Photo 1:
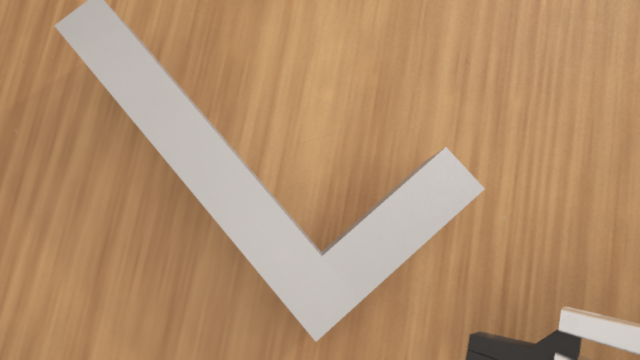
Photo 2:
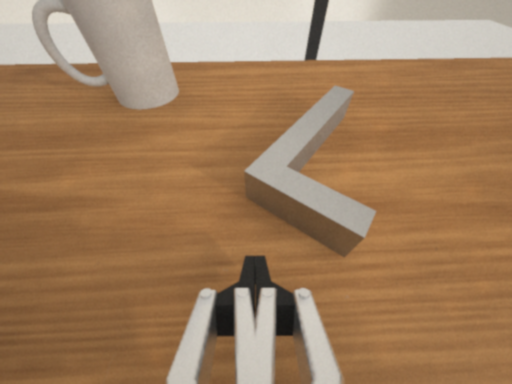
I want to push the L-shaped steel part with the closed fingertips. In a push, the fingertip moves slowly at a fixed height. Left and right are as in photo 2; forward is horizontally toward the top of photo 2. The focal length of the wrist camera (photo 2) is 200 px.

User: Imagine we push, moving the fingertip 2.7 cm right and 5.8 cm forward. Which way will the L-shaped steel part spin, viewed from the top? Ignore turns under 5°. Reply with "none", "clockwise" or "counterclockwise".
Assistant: none

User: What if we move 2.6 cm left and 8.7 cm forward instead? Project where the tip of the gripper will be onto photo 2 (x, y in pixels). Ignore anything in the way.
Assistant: (224, 161)

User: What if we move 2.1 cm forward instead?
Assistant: (255, 234)

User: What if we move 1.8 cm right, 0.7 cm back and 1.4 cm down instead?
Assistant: (283, 286)
